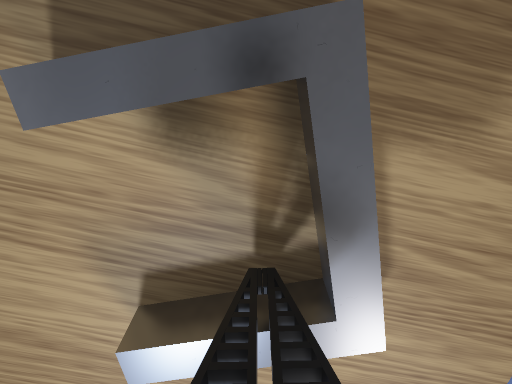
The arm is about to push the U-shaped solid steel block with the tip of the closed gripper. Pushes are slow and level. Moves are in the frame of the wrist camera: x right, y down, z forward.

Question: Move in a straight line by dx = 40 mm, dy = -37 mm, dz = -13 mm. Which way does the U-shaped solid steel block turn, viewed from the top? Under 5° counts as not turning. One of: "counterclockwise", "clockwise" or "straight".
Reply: counterclockwise
